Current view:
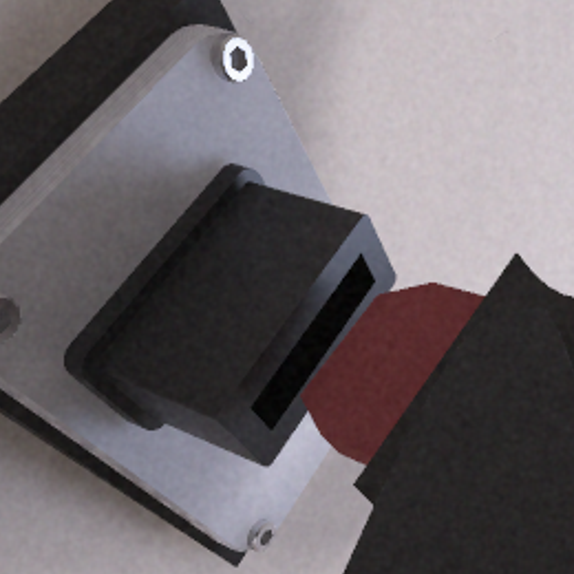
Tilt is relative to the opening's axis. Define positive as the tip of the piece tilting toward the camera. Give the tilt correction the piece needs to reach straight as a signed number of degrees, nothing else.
10
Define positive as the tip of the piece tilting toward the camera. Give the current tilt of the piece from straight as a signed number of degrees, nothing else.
-10
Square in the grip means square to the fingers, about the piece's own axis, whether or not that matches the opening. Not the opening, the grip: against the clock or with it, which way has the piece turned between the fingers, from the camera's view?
against
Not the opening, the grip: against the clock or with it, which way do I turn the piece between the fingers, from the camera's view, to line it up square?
with
